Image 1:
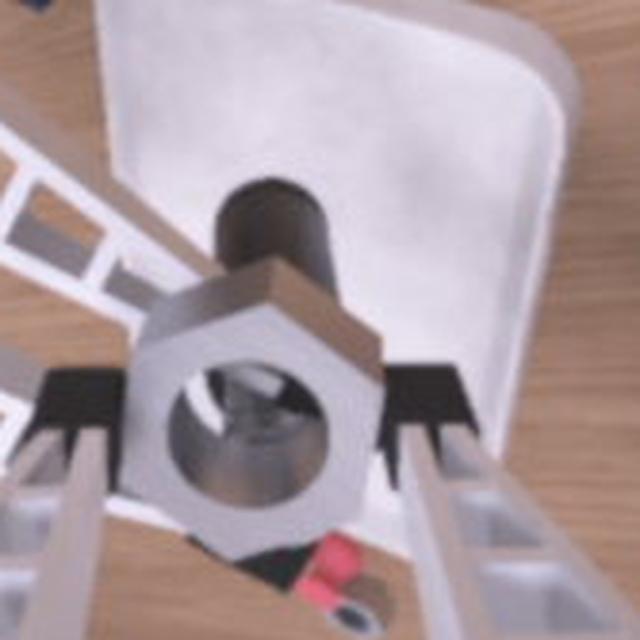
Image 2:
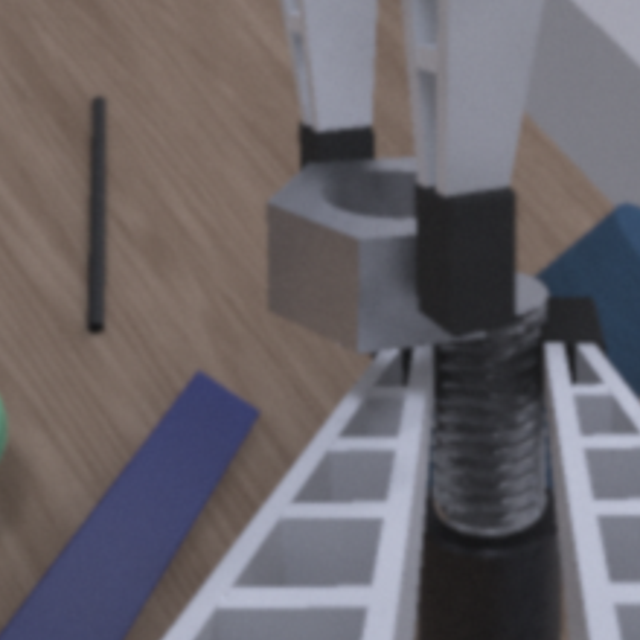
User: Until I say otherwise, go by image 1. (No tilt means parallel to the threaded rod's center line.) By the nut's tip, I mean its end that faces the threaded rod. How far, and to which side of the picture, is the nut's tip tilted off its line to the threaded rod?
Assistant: 5° to the right
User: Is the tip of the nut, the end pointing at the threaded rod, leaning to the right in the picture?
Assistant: Yes
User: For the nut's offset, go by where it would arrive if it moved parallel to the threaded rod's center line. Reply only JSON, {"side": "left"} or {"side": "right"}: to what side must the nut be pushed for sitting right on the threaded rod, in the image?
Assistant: {"side": "right"}
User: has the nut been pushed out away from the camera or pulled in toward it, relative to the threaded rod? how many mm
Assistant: pulled in toward the camera, 15.8 mm
